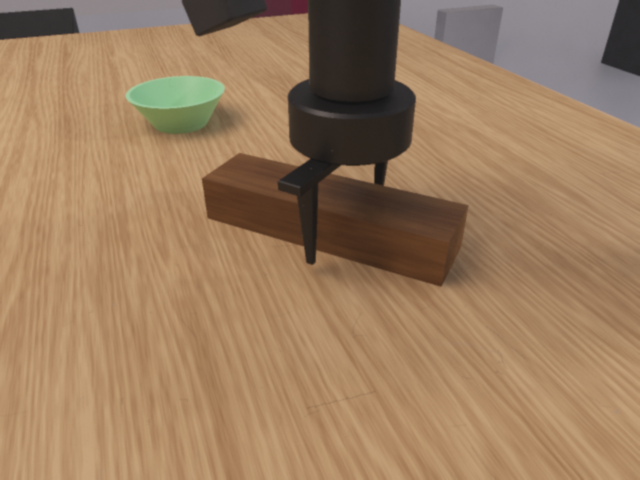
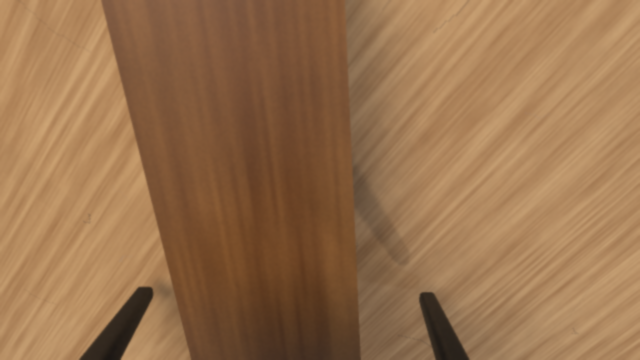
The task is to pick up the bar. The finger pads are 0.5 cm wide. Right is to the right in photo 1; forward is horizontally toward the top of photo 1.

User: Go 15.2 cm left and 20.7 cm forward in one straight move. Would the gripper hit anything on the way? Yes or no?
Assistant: Yes
